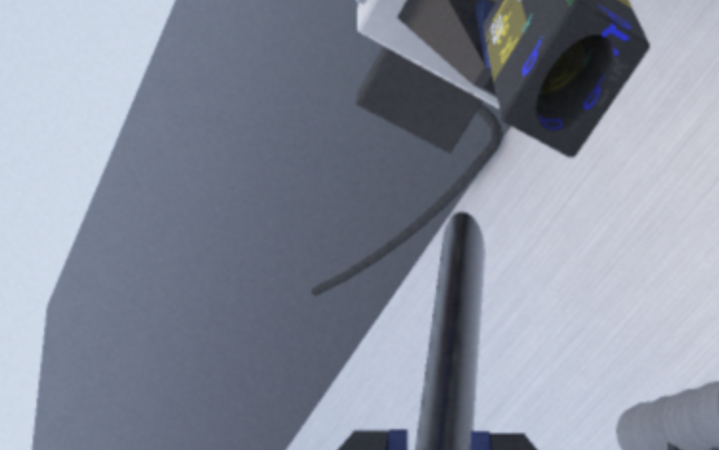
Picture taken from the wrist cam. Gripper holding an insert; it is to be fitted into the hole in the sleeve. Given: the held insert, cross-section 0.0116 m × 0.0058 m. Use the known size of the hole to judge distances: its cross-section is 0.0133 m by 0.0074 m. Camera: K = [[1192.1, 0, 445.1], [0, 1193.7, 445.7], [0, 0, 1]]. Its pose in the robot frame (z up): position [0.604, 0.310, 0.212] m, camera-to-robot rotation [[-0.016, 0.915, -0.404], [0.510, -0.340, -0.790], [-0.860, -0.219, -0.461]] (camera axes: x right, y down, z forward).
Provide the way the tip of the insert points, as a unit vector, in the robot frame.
[-0.87, -0.41, -0.29]
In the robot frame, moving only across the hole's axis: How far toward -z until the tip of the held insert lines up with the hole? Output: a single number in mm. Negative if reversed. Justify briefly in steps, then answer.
Move to the right ≈ 18.0 mm, along [-0.15, 0.65, -0.75]
Move away from the viewer ≈ -19.0 mm, along [0.43, -0.64, -0.64]
z: 18.0 × -0.75 + -19.0 × -0.64 = -1.3 mm
Answer: 1.3
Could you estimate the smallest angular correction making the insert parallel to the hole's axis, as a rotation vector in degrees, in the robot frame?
[-3, 6, 0]
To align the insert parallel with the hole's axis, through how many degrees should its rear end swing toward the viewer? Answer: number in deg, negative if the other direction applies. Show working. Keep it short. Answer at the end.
If it were straight, the insert would be seen about 30° from end-on
It's seen about 27° from end-on
Its rear end leans 30 - 27 = 3° toward the viewer, so its tip points away from the viewer
Answer: -3
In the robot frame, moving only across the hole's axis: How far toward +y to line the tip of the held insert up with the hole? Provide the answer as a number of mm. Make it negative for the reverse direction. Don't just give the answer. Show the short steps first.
Move to the right ≈ 18.0 mm, along [-0.15, 0.65, -0.75]
Move away from the viewer ≈ -19.0 mm, along [0.43, -0.64, -0.64]
y: 18.0 × 0.65 + -19.0 × -0.64 = 23.9 mm
Answer: 23.9
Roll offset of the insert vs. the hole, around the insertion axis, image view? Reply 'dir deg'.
ccw 34
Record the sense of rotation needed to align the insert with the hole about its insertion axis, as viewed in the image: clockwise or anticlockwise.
clockwise
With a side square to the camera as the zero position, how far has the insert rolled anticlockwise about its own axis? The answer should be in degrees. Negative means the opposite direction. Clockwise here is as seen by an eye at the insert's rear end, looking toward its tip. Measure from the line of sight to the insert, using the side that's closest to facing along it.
8
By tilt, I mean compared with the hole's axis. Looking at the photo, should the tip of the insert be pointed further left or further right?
It should be pointed further left.
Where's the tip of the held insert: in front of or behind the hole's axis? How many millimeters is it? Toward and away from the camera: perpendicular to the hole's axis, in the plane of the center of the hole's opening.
Behind, 19.0 mm
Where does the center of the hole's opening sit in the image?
[574, 83]
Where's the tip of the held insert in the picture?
[463, 250]
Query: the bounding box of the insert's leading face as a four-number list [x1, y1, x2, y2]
[442, 210, 485, 288]
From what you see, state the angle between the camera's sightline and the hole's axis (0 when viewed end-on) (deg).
24°
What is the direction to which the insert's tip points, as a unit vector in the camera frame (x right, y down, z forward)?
[0.06, -0.59, 0.80]
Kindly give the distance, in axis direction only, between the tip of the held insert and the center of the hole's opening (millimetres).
0.5 mm
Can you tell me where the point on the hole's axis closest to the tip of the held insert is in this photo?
[575, 85]
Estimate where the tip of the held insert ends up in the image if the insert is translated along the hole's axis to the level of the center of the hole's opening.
[463, 248]
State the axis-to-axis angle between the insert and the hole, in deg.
6°
